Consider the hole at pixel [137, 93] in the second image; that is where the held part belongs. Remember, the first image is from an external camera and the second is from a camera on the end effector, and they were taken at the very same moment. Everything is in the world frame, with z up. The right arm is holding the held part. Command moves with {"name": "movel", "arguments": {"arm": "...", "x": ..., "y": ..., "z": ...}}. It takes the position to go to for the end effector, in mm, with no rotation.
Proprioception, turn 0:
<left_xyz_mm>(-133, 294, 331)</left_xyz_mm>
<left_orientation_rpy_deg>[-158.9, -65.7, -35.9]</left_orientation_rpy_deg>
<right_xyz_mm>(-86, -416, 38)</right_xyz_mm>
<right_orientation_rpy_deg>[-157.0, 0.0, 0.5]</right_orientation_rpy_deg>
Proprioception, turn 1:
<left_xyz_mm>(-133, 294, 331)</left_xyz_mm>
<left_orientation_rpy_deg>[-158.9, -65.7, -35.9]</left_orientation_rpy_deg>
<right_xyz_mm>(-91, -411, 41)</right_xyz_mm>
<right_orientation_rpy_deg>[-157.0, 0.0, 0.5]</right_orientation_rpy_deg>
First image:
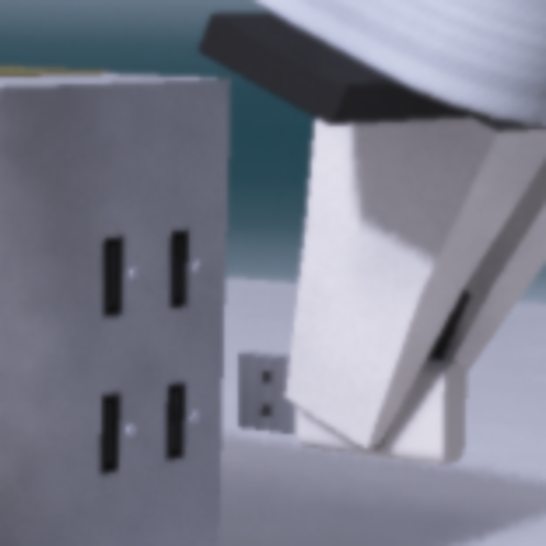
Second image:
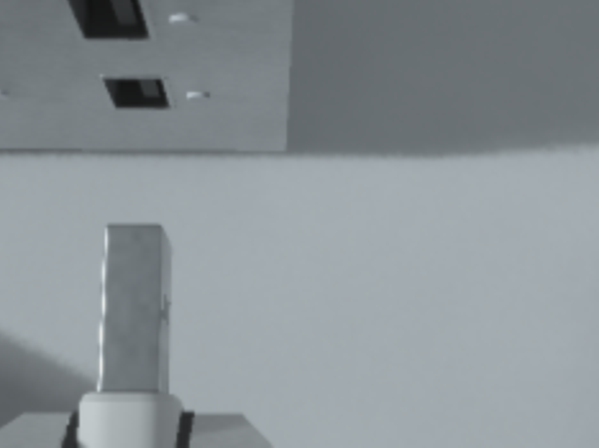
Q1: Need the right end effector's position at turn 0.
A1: (-86, -416, 38)

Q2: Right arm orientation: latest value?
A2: [-157.0, 0.0, 0.5]
